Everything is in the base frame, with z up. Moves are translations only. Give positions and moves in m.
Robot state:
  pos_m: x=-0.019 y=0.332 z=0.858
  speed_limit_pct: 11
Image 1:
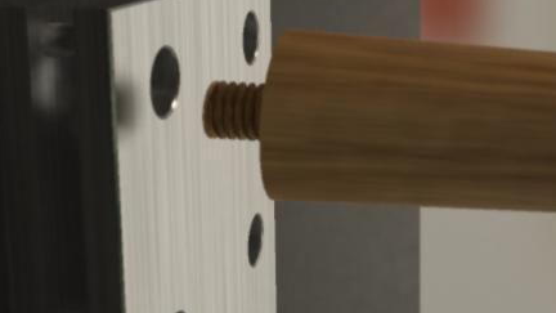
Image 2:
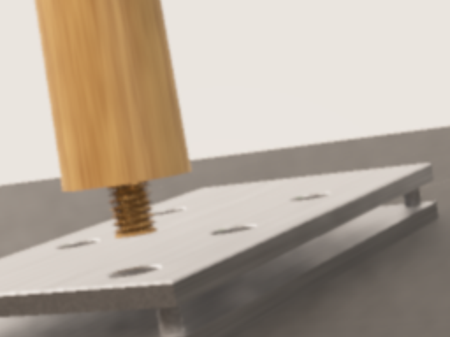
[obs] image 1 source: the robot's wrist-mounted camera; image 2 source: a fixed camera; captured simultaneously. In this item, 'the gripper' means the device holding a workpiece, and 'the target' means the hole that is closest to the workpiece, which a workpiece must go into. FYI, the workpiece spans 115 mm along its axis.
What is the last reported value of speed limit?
11%
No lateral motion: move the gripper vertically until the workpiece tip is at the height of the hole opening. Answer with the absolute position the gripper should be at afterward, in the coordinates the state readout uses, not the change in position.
x=-0.019 y=0.332 z=0.851
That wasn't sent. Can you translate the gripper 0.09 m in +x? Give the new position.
x=0.071 y=0.332 z=0.858
